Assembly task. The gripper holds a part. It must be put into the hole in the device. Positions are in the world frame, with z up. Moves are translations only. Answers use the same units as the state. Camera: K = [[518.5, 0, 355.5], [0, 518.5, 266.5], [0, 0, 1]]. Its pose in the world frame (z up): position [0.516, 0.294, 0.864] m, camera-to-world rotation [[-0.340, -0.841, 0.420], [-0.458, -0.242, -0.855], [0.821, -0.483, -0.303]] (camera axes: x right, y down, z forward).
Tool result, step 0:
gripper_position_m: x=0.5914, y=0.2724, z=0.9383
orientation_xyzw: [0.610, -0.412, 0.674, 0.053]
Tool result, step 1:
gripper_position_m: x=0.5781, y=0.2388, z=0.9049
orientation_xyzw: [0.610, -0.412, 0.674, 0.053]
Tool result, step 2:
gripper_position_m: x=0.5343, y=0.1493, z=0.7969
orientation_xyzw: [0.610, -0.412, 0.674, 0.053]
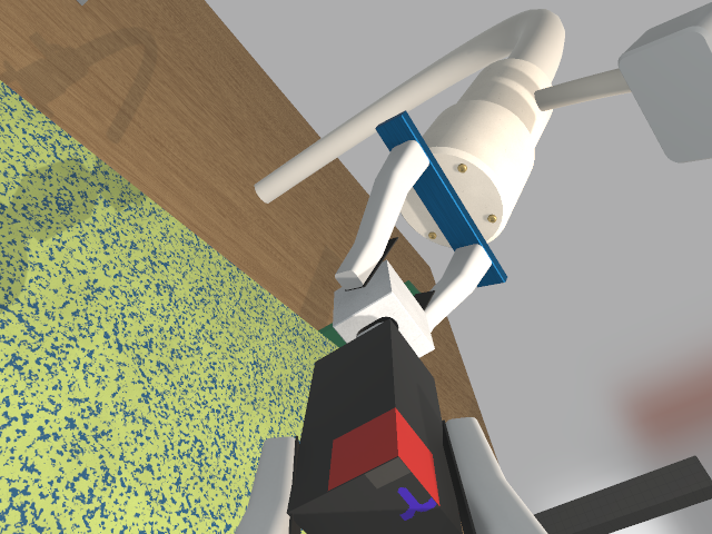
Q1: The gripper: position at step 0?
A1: x=0.5914, y=0.2724, z=0.9383
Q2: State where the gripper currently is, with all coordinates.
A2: x=0.5343, y=0.1493, z=0.7969
